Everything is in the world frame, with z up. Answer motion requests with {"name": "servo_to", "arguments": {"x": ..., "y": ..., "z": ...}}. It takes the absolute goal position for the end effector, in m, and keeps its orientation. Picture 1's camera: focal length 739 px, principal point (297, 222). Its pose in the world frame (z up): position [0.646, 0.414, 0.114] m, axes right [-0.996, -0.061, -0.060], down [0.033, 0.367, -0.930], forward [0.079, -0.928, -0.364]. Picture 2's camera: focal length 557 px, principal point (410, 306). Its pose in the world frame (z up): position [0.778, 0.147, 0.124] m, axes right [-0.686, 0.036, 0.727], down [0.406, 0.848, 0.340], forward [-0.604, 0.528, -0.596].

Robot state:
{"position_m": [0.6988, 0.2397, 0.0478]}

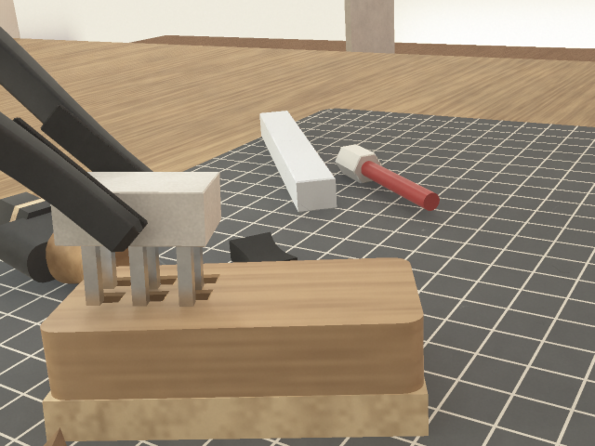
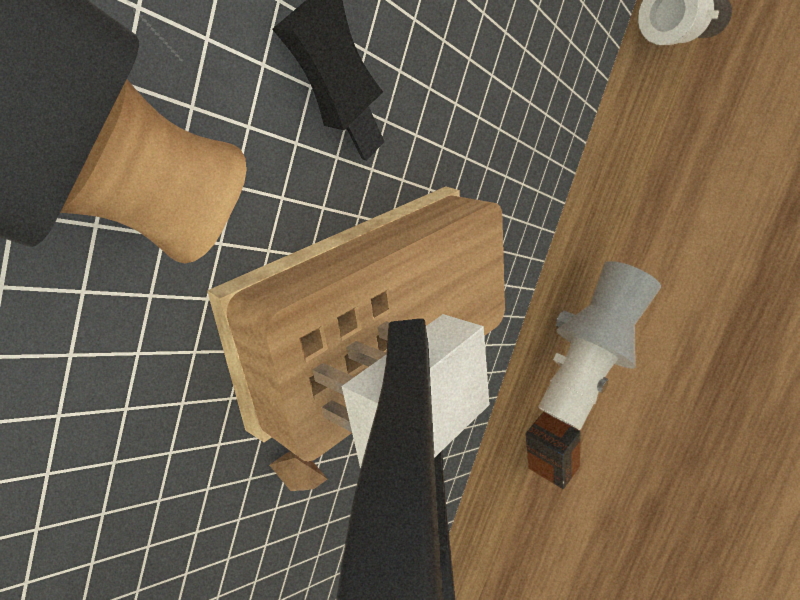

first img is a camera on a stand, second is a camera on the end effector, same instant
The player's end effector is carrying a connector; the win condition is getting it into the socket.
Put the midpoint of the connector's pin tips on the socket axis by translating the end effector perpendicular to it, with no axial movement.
{"name": "servo_to", "arguments": {"x": 0.6977, "y": 0.2324, "z": 0.0471}}
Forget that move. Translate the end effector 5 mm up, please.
{"name": "servo_to", "arguments": {"x": 0.6988, "y": 0.2397, "z": 0.0528}}
